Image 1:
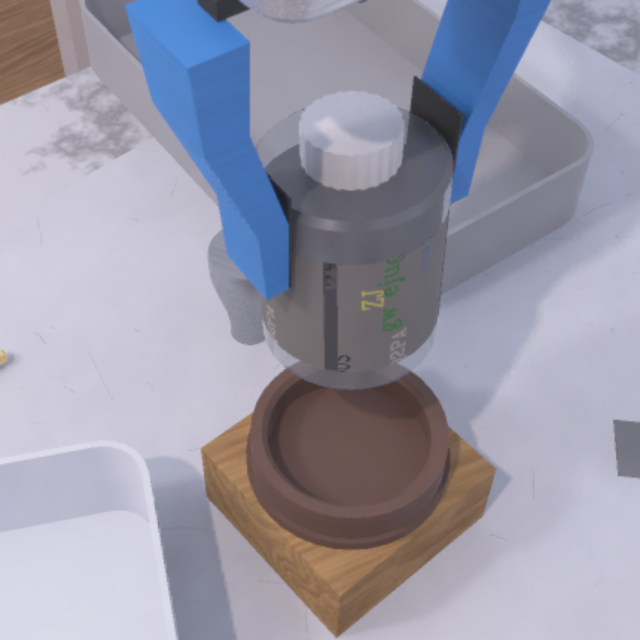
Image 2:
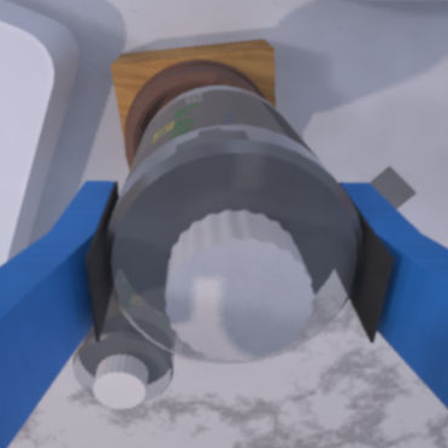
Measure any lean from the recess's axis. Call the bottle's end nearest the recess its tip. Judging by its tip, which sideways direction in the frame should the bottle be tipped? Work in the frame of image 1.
Left
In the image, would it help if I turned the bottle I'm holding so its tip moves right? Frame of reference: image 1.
No
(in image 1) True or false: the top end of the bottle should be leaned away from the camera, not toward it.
False
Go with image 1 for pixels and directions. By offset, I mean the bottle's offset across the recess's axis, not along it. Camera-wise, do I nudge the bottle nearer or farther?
nearer
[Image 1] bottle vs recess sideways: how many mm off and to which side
2.5 mm, left
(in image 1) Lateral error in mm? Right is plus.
-2.5 mm
